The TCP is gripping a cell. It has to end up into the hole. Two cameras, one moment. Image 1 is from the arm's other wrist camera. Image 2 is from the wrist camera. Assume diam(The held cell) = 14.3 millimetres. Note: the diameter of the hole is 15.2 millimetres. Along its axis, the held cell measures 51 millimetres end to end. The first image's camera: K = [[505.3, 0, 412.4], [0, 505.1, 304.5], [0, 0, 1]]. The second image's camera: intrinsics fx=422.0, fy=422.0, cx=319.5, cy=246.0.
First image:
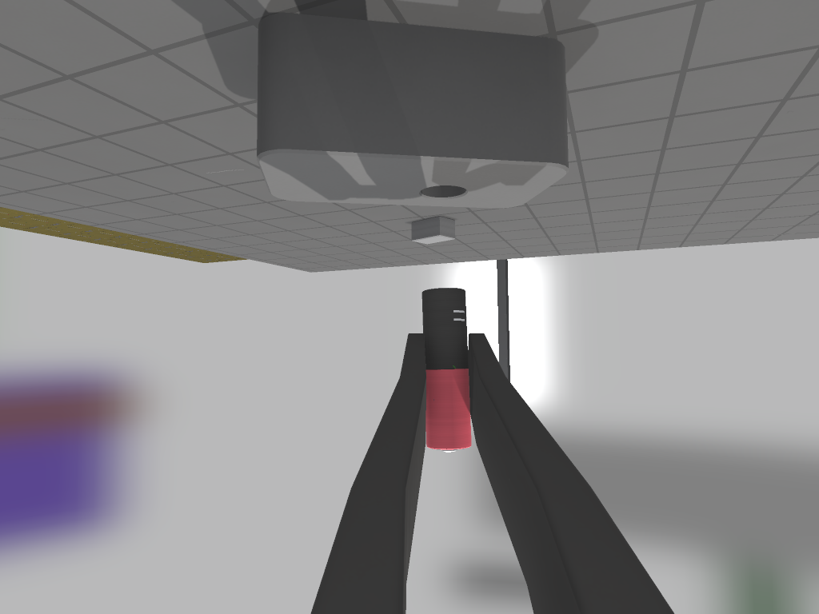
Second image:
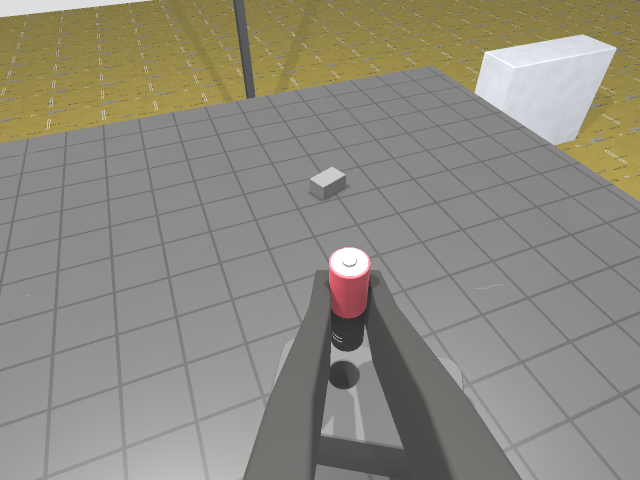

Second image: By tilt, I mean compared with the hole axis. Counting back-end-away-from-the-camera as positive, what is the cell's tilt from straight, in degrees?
-3 degrees
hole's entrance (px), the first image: (443, 192)
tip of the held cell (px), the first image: (443, 290)
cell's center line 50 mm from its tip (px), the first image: (449, 446)
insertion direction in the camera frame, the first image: [-0.01, -1.00, 0.07]
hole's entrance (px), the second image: (343, 374)
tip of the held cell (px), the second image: (346, 337)
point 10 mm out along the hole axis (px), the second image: (344, 363)
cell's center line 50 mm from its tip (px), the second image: (349, 261)
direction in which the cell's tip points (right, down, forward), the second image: [0.03, 0.68, 0.73]
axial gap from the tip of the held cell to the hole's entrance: 32.9 mm
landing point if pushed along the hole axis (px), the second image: (344, 375)
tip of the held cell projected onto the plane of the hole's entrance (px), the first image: (442, 192)
